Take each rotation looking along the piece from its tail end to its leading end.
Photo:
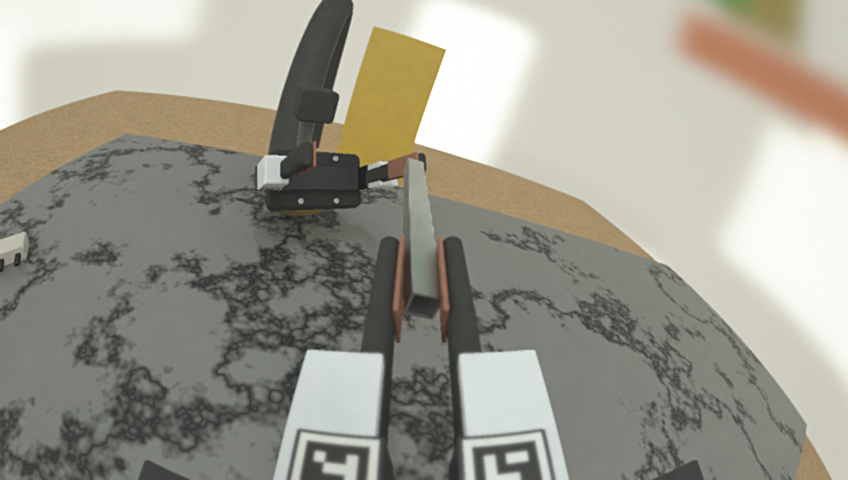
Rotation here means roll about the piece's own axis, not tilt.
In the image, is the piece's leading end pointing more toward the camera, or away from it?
Away

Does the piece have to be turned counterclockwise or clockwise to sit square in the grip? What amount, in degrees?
Counterclockwise, 19°
